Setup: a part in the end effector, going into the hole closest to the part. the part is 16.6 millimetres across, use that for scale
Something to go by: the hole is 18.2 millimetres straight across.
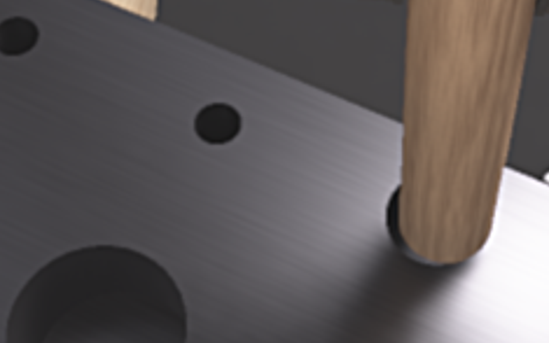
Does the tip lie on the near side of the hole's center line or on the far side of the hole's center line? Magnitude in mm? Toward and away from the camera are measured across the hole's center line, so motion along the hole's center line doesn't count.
2.2 mm to the near side
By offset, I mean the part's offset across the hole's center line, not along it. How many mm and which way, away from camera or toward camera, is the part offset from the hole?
2.2 mm toward the camera.
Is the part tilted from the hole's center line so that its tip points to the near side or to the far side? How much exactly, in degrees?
2.4° to the near side
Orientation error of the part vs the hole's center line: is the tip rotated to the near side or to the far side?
Near side
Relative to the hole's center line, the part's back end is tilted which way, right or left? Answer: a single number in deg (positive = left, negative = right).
3.3
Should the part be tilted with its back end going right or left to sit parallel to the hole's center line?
Right
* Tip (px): [446, 220]
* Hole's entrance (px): [435, 217]
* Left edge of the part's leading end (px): [400, 210]
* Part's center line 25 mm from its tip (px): [454, 149]
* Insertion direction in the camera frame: [-0.03, 0.48, 0.88]
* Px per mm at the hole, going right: 5.5
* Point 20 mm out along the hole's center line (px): [445, 169]
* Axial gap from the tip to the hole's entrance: 4.8 mm
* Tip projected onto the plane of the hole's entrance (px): [443, 230]
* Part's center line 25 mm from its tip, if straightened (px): [461, 157]
